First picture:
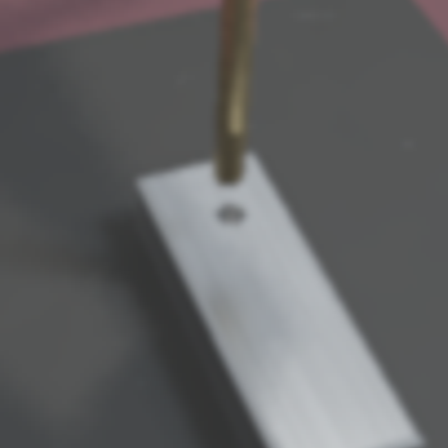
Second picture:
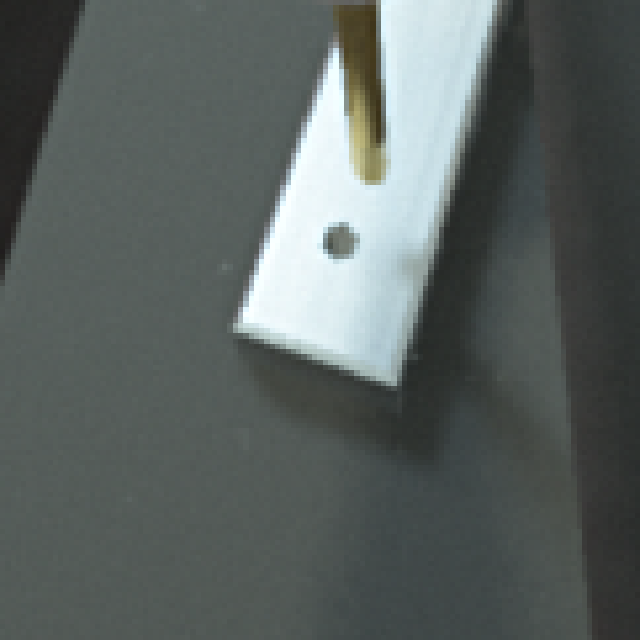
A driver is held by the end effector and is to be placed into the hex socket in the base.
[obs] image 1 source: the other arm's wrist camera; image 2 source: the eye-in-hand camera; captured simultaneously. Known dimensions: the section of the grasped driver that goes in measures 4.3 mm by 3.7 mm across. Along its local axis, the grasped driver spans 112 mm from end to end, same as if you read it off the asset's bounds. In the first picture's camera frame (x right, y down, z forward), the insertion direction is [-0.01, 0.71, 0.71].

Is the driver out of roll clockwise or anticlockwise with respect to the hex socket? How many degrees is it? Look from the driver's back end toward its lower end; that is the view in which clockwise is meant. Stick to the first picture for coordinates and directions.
Hard to tell from this view: somewhere between 16.0 deg clockwise and 16.0 deg anticlockwise. A closer look or another angle would help.

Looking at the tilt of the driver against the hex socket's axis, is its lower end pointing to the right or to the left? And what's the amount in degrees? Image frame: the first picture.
left, 0.1 deg

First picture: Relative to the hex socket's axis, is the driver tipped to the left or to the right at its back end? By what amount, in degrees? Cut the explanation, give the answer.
right, 0.1 deg

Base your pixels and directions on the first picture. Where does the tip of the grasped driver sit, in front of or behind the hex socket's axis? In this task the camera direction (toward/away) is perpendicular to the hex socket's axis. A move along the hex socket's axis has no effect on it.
in front

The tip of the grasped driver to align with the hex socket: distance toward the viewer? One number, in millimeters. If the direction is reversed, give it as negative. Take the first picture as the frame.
-5.1

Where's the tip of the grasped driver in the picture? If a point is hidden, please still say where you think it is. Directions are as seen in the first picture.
(228, 178)

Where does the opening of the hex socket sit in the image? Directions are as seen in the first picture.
(231, 214)

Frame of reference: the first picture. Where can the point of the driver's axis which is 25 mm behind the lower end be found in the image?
(237, 28)

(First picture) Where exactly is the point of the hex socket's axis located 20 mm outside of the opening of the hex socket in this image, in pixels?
(237, 106)

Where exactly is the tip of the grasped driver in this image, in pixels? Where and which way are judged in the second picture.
(370, 169)

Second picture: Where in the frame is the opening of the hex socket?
(340, 241)

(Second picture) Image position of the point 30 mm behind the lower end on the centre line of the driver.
(359, 40)

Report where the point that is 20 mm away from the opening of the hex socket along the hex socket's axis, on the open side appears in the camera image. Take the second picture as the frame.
(330, 170)

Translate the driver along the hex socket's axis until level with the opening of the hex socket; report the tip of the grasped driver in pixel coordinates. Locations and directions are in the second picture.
(374, 210)

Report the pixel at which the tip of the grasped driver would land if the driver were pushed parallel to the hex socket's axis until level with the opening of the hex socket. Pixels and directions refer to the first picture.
(225, 240)

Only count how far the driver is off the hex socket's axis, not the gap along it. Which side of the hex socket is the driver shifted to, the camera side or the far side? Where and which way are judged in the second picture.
The far side, 2.9 mm.

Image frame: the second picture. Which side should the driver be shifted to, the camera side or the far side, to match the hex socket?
The camera side, 2.9 mm.

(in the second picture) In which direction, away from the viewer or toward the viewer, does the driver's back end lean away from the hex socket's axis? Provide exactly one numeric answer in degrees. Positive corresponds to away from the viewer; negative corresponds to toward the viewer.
0.3
